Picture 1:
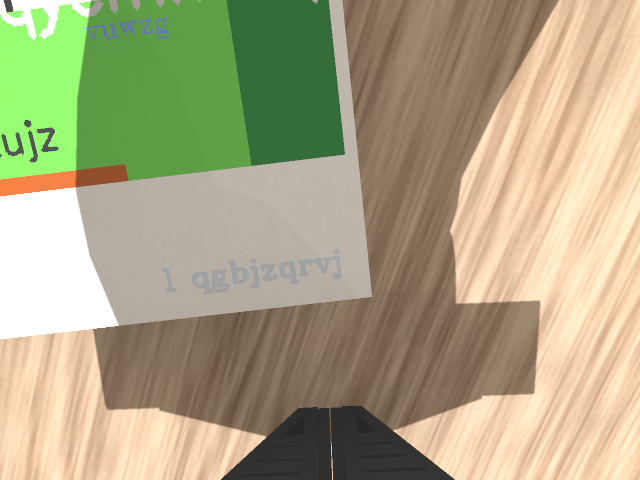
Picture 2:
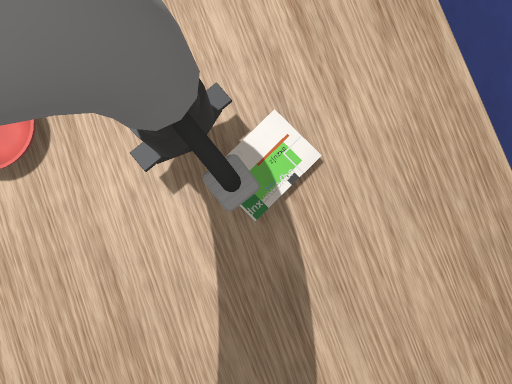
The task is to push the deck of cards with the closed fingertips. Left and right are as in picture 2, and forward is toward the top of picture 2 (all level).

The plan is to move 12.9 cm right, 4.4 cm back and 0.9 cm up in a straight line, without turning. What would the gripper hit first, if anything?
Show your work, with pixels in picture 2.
Path of the gripper's tip: (191, 141) to (324, 184)
Height above the table: 0.5 cm to 1.4 cm
After 3.1 cm, a finger hits the deck of cards at (236, 146).
Answer: The deck of cards
